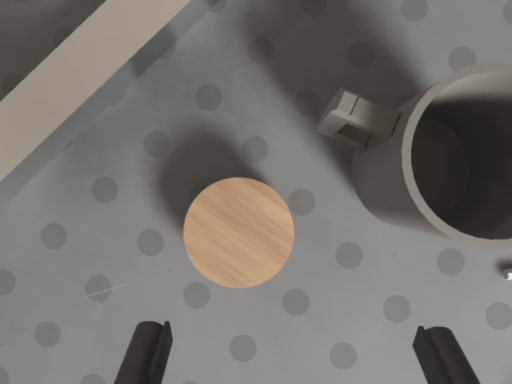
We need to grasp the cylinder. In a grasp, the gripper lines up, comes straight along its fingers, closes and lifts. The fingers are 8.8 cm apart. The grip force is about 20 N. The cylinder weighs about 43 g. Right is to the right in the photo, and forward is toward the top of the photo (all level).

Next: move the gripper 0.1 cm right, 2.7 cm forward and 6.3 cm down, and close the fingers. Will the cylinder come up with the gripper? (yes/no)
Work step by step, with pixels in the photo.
Open fingertips: [203, 236] and [365, 237]
Their height above the table: 2.1 cm
Way in: a finger hits the cylinder at [201, 253].
Answer: no

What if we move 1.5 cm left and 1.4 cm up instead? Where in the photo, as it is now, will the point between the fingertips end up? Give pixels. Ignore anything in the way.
[250, 349]

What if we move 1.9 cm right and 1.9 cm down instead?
[334, 315]

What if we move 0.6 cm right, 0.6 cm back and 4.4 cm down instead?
[296, 309]

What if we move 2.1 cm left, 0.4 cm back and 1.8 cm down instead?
[237, 324]

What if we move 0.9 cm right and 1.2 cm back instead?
[317, 366]

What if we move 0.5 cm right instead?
[307, 333]
